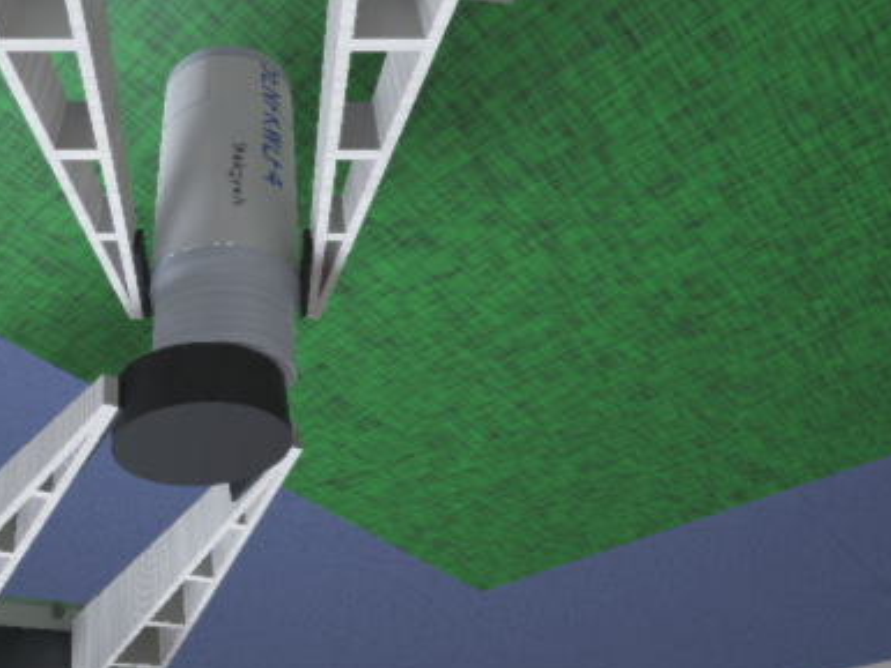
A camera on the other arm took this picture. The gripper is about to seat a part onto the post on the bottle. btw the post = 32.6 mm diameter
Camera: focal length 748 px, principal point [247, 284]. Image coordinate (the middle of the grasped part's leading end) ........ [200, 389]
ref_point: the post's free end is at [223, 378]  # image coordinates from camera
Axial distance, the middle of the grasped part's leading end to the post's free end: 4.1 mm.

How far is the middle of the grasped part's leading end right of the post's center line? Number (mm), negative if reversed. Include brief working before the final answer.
Leading end at [200, 389], post at [223, 378]
Gap along the axis ≈ 4.1 mm
Pushed straight on, it lands at [201, 372]
Its miss has a component of 22.6 px left
Scale that way ≈ 4.52 px/mm
Offset = 22.6 / 4.52 = 5.0 mm
So: -5.0
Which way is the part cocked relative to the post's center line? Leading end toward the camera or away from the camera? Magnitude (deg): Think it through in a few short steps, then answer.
If it were straight, the part would be seen about 66° from end-on
It's seen about 59° from end-on
Its tail end leans 66 - 59 = 7° toward the camera, so its leading end points away from the camera
So: away, 7 deg
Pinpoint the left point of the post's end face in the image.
[153, 376]
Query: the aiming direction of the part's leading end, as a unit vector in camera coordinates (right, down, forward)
[-0.07, -0.78, 0.63]
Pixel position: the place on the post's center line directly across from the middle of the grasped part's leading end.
[223, 395]
